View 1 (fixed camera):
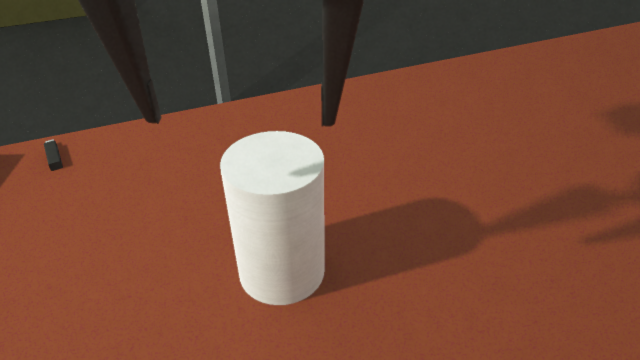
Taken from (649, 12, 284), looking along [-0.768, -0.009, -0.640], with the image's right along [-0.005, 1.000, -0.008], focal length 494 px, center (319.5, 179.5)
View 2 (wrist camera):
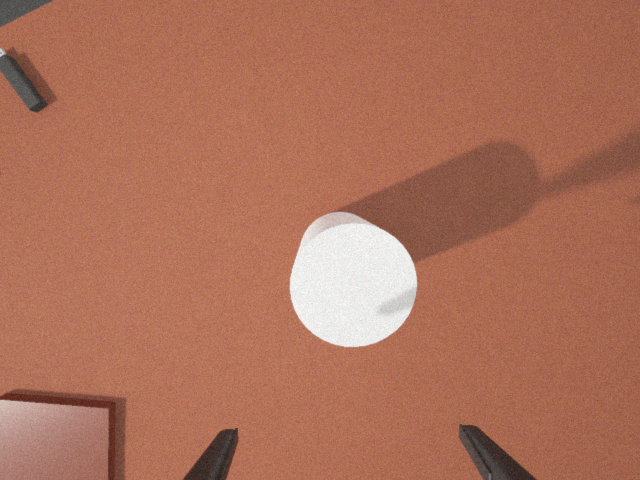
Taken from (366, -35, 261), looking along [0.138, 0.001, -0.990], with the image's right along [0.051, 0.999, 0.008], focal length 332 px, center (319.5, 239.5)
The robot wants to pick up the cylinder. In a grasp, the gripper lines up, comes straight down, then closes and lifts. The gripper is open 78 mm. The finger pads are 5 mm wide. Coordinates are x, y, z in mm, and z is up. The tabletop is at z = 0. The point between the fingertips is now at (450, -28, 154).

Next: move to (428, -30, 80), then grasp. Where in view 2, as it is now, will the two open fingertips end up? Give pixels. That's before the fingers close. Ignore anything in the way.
(261, 305) and (399, 303)

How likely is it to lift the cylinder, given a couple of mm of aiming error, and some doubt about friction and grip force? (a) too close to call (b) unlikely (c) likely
a

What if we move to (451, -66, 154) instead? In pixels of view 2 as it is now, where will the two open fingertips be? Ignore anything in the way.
(130, 442) and (351, 438)

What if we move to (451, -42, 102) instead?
(235, 365) and (388, 362)

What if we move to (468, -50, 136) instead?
(199, 447) and (388, 443)

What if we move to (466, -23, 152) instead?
(256, 471) and (469, 467)
